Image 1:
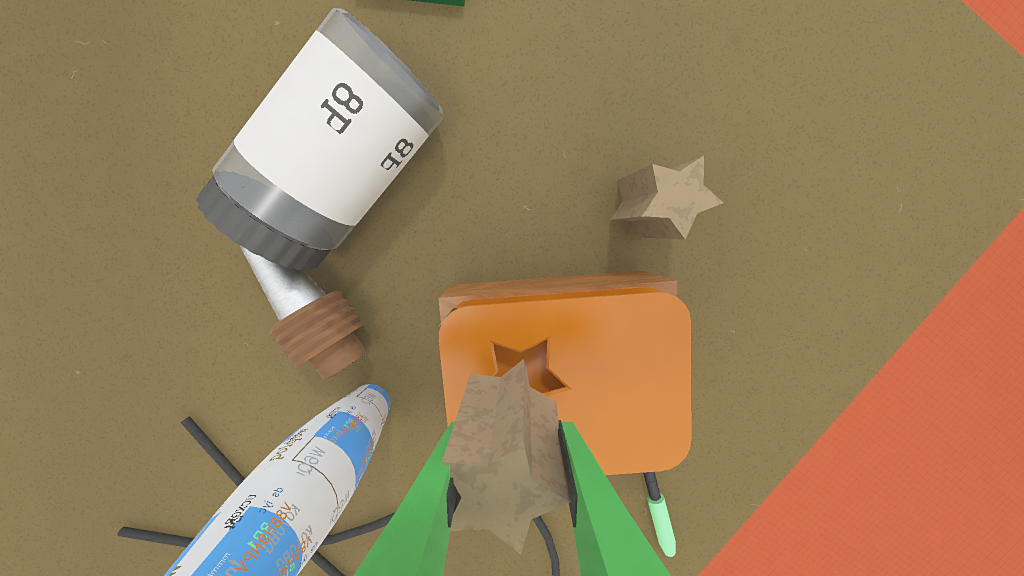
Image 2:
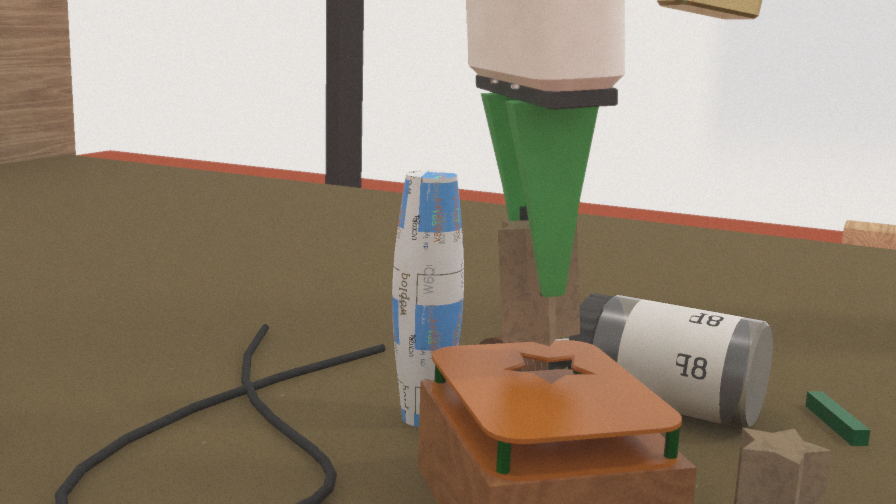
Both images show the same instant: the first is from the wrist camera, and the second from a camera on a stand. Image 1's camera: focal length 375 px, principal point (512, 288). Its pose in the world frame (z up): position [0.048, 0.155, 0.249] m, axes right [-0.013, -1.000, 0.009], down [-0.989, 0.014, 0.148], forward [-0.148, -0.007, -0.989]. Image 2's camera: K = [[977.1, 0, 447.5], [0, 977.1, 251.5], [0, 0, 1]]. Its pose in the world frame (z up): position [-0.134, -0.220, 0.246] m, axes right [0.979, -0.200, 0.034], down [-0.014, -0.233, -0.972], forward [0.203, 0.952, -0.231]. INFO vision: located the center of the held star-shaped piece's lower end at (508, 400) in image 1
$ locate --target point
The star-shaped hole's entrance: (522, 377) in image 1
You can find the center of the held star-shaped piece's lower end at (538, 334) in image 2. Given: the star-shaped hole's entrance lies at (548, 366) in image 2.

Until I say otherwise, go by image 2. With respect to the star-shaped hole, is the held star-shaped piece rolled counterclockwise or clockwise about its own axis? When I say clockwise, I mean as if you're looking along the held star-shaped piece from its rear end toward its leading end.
counterclockwise
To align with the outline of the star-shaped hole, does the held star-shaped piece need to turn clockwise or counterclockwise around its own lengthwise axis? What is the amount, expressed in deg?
clockwise, 13.2°
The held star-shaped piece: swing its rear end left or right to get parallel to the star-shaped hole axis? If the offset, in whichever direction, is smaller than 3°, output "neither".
right
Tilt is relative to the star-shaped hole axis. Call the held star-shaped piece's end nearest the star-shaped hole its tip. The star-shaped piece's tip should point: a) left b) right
a
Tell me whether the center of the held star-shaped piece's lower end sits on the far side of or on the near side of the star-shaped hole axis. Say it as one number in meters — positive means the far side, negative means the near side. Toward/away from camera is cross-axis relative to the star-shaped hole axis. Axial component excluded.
0.004
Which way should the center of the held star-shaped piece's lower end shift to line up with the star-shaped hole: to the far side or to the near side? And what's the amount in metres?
near side, 0.004 m
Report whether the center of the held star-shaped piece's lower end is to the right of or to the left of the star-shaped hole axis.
left
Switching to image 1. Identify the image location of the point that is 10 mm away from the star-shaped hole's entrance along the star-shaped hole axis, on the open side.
(523, 388)
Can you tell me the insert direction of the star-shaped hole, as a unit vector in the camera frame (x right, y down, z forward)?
[-0.01, -0.15, 0.99]
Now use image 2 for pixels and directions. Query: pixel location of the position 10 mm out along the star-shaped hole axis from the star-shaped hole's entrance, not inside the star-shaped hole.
(550, 343)
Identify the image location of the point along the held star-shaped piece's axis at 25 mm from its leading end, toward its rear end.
(536, 276)
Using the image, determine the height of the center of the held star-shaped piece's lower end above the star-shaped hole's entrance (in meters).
0.012 m
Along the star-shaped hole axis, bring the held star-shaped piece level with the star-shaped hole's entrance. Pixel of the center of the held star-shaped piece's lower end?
(536, 362)
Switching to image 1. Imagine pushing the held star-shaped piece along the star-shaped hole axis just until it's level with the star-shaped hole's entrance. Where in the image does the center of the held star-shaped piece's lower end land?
(508, 386)
